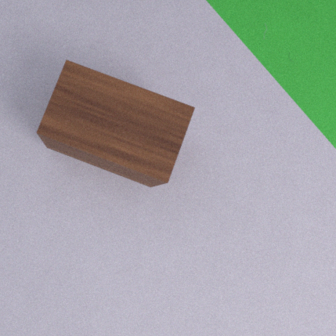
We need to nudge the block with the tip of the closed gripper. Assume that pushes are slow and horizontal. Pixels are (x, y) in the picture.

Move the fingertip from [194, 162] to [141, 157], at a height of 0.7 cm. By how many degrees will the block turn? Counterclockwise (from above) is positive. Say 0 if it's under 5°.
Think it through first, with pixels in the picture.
In the picture, it goes mostly left.
The center of mass is at [112, 129]. Projected to the push's height, it's at [110, 135].
The push's line passes below the center of mass.
Pushing left, below the center of mass, turns it clockwise.
Answer: -15
